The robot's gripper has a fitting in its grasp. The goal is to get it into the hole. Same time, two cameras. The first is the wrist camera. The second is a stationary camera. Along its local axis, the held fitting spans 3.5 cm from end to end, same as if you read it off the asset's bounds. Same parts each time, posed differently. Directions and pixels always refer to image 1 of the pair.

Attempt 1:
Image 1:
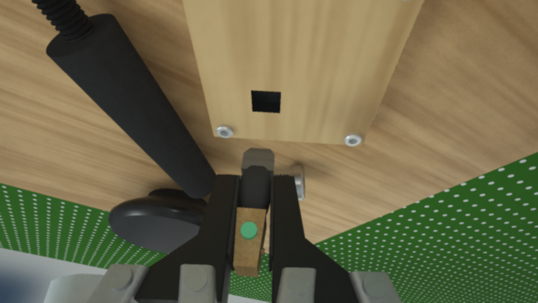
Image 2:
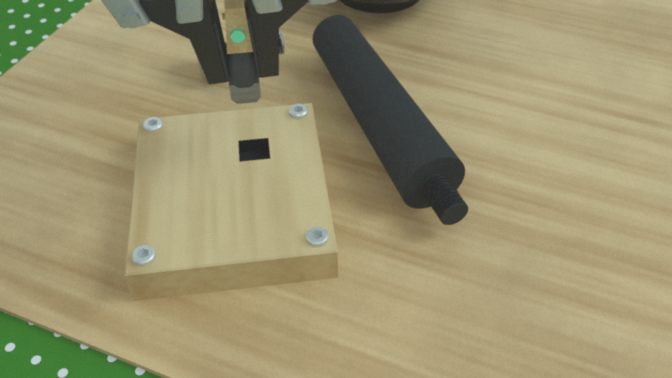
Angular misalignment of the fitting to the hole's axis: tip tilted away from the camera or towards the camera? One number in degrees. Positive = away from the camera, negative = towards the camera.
0
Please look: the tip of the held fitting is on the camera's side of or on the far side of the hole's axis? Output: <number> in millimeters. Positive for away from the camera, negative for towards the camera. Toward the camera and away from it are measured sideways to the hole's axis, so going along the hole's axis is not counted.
-0.2
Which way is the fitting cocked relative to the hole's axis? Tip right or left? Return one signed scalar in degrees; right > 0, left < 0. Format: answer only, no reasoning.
0
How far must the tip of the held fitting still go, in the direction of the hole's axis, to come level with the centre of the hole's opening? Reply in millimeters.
23.0 mm

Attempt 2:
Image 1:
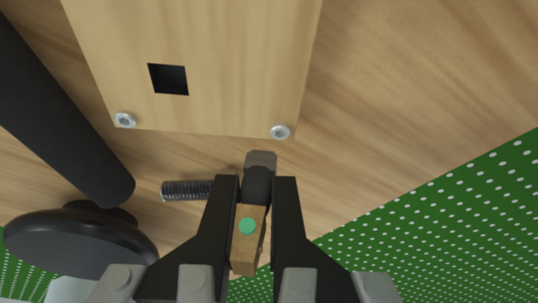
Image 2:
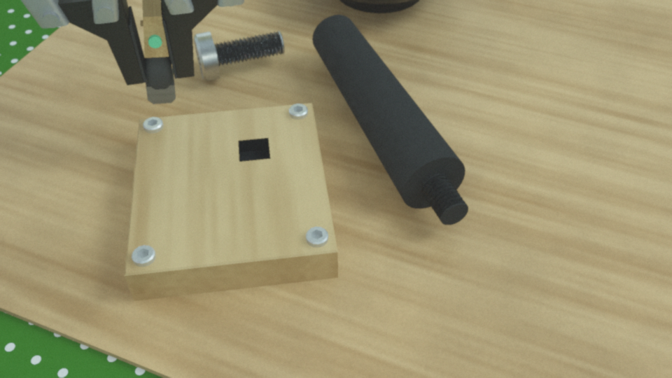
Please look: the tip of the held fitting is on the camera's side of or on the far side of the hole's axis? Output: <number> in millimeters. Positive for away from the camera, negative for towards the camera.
11.1
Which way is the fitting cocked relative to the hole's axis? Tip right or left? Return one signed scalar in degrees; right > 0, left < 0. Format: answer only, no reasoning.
6
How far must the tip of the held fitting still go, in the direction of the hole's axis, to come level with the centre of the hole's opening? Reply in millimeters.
11.9 mm

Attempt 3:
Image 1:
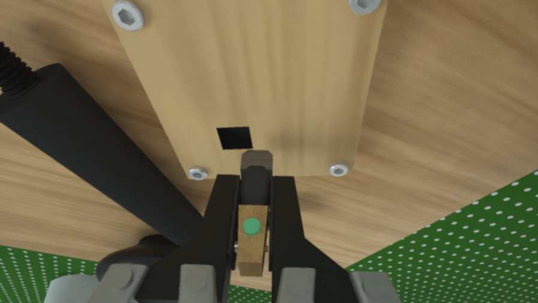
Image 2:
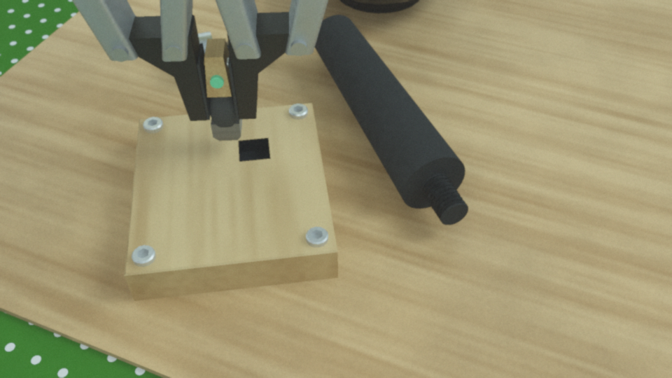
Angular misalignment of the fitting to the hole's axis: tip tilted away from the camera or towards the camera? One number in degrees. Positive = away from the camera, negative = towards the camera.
0
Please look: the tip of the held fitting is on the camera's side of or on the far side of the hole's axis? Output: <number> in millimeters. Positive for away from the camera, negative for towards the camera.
0.1
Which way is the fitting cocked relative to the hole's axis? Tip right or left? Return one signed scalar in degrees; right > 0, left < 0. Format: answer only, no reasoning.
0
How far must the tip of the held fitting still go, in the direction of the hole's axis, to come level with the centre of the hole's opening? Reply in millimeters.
6.3 mm
